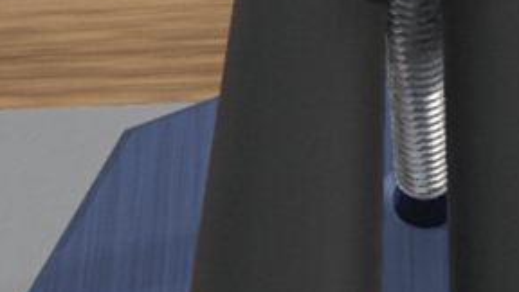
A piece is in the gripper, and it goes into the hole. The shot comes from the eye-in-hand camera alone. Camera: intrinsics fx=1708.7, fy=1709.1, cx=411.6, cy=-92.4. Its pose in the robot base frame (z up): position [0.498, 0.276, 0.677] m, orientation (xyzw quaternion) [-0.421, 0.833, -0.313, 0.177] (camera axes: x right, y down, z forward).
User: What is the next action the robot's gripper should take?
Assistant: It's lined up and straight, so slide it straight in.
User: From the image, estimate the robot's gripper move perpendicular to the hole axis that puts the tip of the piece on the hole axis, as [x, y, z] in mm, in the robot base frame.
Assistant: [0.3, -0.3, 0.0]
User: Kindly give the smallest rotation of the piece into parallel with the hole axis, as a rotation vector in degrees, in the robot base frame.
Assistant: [0, 0, 0]
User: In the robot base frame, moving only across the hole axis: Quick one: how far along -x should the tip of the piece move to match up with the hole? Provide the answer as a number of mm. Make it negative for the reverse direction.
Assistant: -0.3
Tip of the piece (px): (424,175)
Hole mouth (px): (425,193)
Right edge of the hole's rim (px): (460,191)
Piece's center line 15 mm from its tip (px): (420,85)
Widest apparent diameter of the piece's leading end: 58 px
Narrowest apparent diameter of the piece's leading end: 49 px
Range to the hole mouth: 17.4 cm
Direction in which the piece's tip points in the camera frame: [0.03, 0.67, 0.74]
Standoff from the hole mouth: 4.0 mm
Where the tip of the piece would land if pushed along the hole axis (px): (425,197)
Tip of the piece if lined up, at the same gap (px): (424,171)
